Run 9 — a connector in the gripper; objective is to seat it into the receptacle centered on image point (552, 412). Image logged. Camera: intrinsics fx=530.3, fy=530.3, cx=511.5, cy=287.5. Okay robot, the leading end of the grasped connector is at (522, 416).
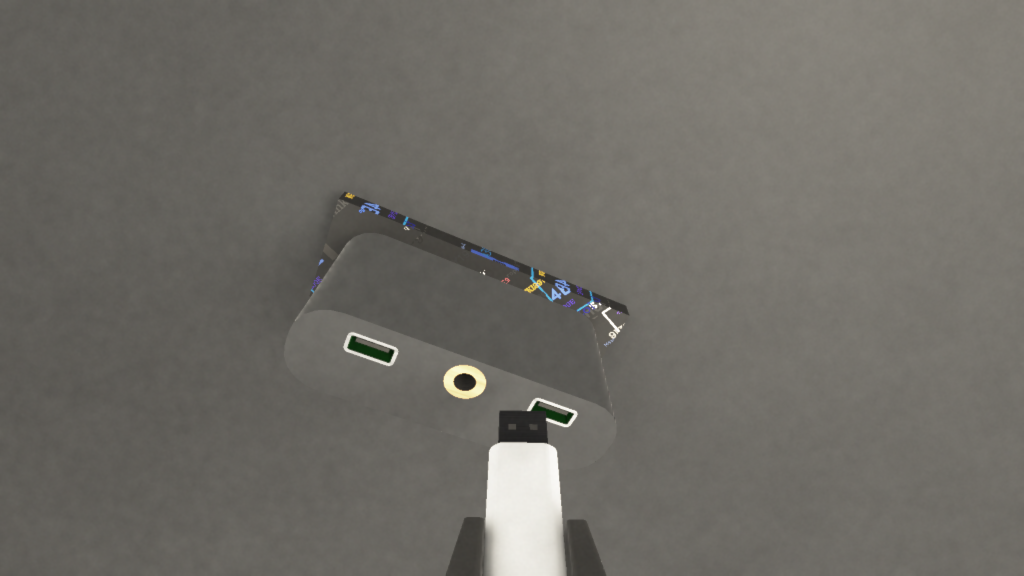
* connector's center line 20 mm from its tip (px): (523, 481)
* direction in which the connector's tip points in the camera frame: [0.01, -0.53, 0.85]
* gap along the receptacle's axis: 17.8 mm
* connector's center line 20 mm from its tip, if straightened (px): (523, 478)
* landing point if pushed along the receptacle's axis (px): (521, 373)
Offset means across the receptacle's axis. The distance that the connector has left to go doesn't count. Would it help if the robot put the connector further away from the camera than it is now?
Yes
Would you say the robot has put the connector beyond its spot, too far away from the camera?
No
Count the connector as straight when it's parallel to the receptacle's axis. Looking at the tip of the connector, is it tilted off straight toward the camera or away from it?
Toward
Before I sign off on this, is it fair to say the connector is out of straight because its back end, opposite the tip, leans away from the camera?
Yes
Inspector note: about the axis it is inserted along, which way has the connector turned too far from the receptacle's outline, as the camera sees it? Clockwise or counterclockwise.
counterclockwise
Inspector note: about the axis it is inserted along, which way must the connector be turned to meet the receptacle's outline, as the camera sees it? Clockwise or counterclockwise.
clockwise
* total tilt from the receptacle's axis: 3°
